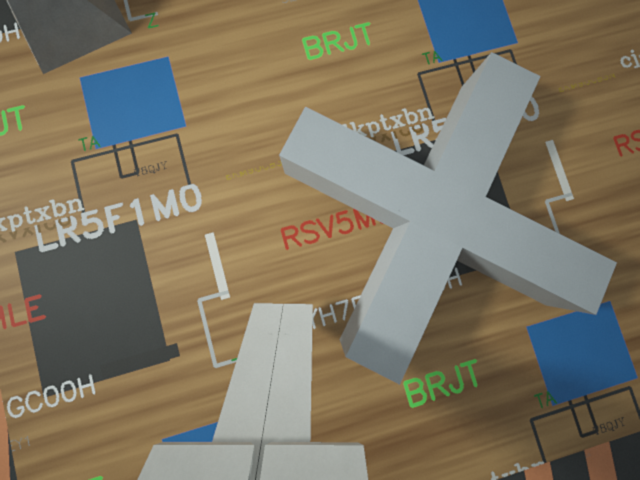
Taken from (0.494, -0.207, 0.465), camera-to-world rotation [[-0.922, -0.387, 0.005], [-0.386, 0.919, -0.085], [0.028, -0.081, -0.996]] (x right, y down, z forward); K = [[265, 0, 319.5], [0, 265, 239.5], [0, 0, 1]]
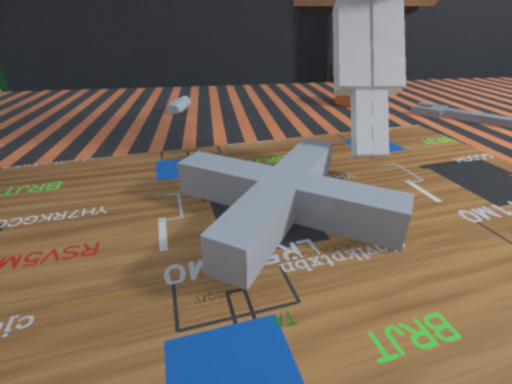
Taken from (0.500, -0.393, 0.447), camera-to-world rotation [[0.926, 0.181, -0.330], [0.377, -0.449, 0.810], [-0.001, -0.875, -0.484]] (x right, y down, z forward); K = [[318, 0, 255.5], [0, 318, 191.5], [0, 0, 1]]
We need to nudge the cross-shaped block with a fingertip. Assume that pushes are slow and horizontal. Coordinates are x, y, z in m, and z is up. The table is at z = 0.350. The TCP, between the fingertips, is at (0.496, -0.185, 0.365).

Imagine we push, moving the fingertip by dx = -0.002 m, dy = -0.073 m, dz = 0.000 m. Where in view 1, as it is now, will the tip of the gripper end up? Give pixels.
(362, 141)

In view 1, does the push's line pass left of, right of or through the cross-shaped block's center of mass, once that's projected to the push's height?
Left of it

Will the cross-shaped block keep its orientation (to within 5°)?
No.

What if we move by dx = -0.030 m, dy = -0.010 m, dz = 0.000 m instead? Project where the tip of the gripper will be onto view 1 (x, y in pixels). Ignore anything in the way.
(368, 319)
